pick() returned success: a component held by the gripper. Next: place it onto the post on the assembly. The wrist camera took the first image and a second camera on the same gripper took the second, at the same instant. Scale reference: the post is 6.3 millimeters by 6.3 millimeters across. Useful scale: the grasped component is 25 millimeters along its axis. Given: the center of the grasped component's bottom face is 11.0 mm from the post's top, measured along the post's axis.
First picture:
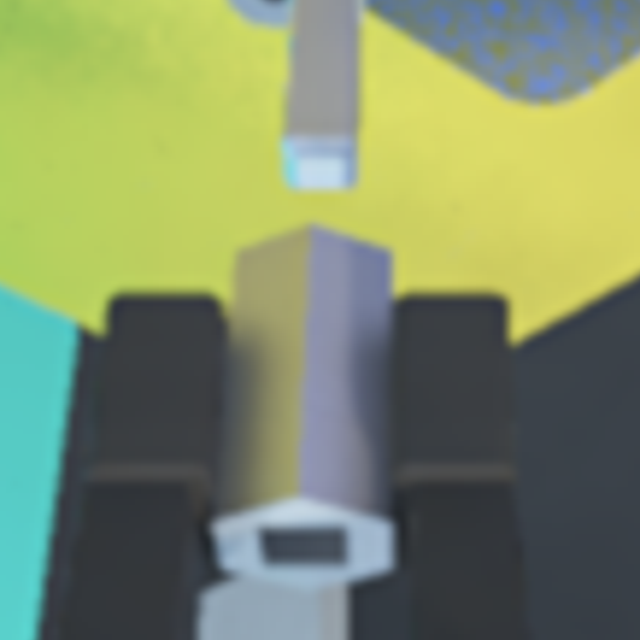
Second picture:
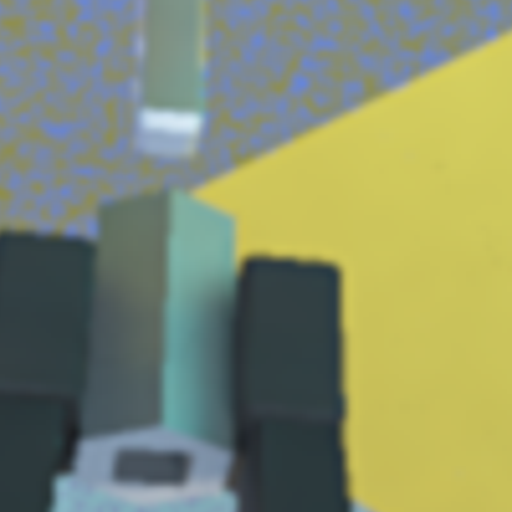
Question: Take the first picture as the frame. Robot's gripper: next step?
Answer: It's lined up and straight, so slide it straight on.
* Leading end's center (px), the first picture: x=316, y=274
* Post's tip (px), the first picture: x=320, y=172
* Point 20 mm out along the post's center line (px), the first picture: x=312, y=365
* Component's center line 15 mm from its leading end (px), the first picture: x=309, y=429
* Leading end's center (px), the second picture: x=162, y=231
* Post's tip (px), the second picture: x=166, y=142
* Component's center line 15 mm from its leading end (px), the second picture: x=156, y=365
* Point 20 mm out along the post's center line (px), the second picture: x=159, y=310
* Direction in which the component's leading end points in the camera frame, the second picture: [0.00, -0.82, 0.58]
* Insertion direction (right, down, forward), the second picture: [0.00, -0.82, 0.58]
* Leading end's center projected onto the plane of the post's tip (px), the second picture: x=166, y=142
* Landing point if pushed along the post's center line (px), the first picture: x=320, y=172
